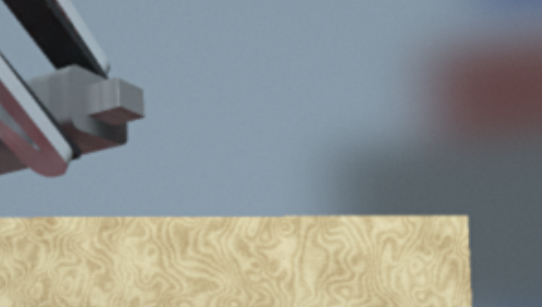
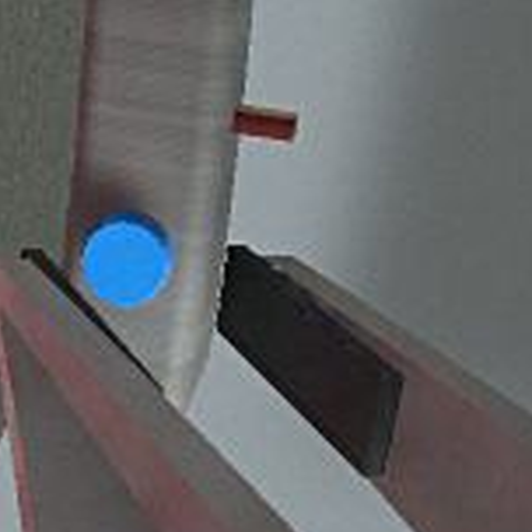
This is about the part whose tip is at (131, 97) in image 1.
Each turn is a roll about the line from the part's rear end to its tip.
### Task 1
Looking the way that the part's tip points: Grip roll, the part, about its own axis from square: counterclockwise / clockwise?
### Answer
clockwise
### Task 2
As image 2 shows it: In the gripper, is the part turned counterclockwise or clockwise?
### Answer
clockwise
